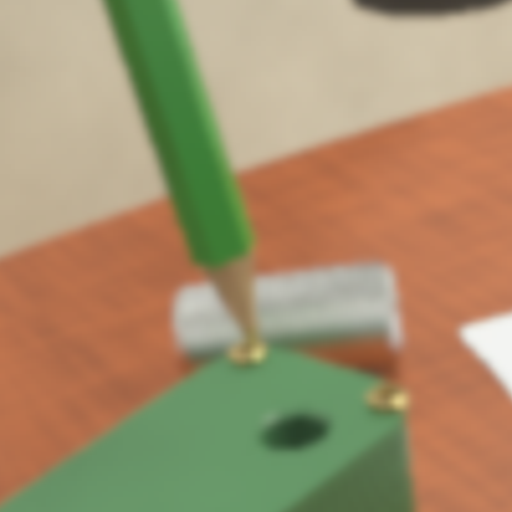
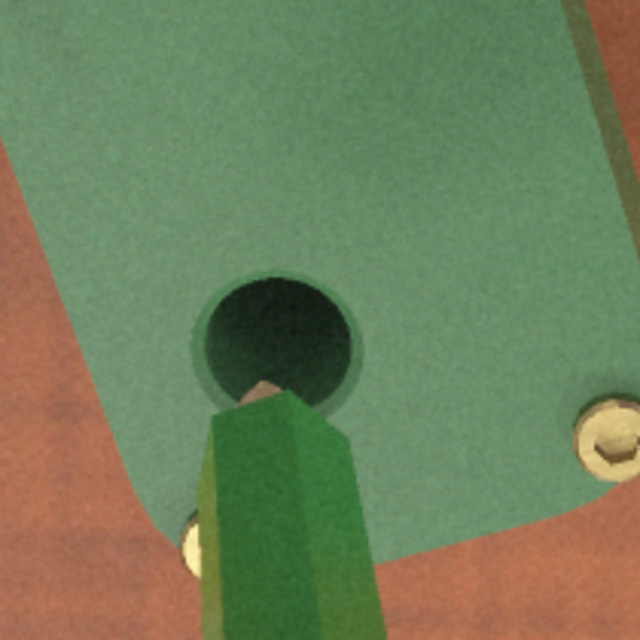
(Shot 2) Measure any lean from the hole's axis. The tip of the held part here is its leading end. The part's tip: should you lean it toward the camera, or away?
toward
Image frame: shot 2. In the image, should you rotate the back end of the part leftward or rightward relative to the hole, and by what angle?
Leftward, 5°
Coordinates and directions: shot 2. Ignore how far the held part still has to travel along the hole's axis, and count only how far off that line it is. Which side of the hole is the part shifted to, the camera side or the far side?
The camera side, 4.0 mm.
